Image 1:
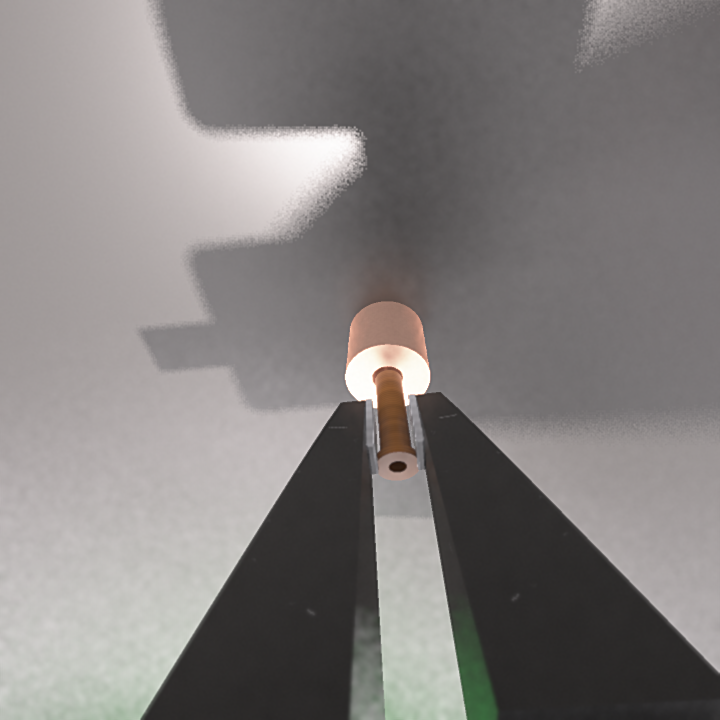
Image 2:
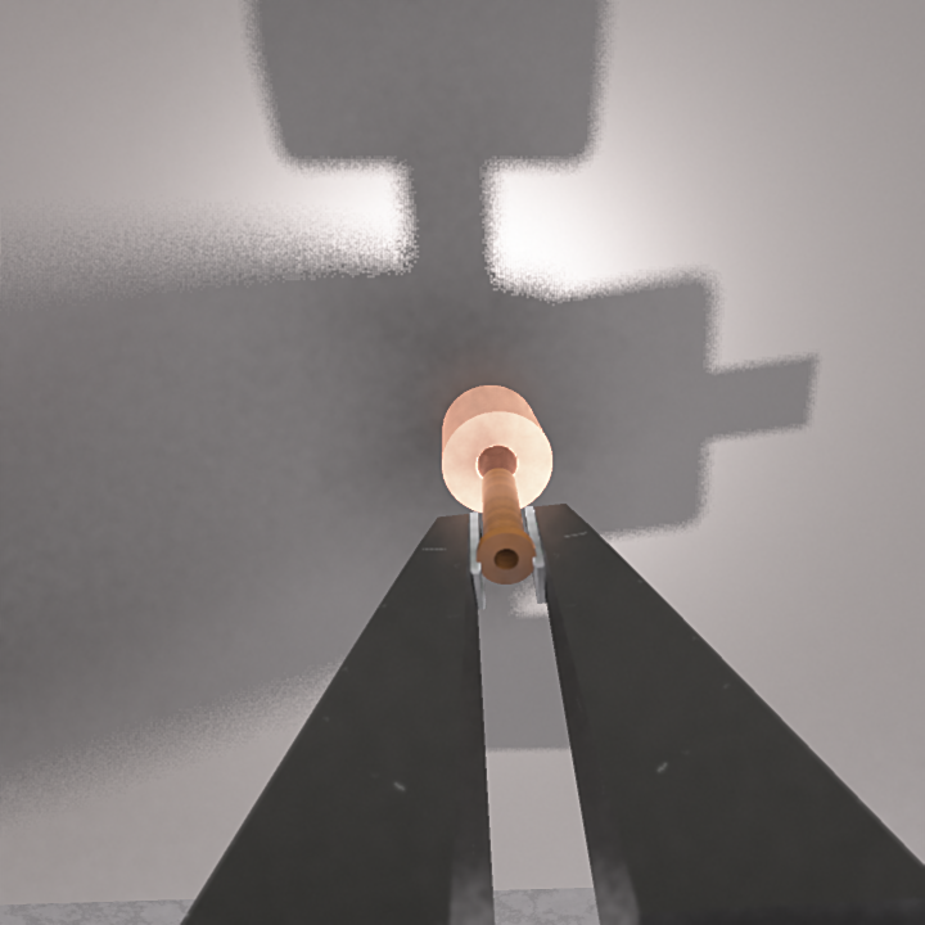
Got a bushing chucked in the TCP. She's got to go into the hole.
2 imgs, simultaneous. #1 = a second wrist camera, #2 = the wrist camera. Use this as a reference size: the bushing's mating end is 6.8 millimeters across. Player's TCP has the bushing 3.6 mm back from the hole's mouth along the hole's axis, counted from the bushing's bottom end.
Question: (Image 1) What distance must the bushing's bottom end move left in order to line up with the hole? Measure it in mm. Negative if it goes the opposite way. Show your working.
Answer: Tip at [388, 380], hole at [387, 378]
Gap along the axis ≈ 3.6 mm
Pushed straight in, it lands at [388, 371]
Its miss has a component of 0.8 px right
Scale that way ≈ 3.76 px/mm
Offset = 0.8 / 3.76 = 0.2 mm
Answer: 0.2
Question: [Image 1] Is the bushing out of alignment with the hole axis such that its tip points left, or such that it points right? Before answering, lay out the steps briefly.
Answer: Tip at [388, 380]
20 mm back along its center line: [394, 439]
If it were straight, that would be at [390, 439]
The difference has a component of 4.5 px right
At about 4.58 px/mm, that's 4.5 / 4.58 = 1.0 mm
Its tail end leans asin(1.0 / 20) = 3° that way, so its tip points left
Answer: left
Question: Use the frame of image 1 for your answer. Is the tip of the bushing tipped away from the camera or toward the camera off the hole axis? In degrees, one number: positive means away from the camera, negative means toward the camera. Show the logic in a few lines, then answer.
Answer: Tip at [388, 380]
20 mm back along its center line: [394, 439]
If it were straight, that would be at [390, 439]
The difference has a component of 0.3 px toward the camera
At about 3.07 px/mm, that's 0.3 / 3.07 = 0.1 mm
Its tail end leans asin(0.1 / 20) = 0° that way
Answer: 0
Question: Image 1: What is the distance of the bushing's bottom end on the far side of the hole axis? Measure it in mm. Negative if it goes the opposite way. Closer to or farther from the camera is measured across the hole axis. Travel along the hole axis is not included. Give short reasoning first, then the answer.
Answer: Image 1: tip at [388, 380], hole at [387, 378]
Image 2: tip at [498, 483], hole at [497, 464]
Let g be the gap along the axis, d the offset away from image 1's camera, and s the offset to the right in image 1
s ≈ 0.2 mm
In image 1 it looks 0.3 mm out along the axis: 0.65 g + 0.76 d = 0.3
In image 2 it looks 3.7 mm out along the axis: 0.39 g - 0.91 d - 0.16 s = 3.7
Solving: g = 3.5 mm, d = -2.6 mm
Answer: -2.6
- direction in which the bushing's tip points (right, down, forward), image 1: [-0.02, -0.61, 0.79]
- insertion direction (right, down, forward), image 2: [-0.03, -0.37, 0.93]
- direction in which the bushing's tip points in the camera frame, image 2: [0.02, -0.38, 0.92]
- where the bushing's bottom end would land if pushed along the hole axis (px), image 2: [496, 476]
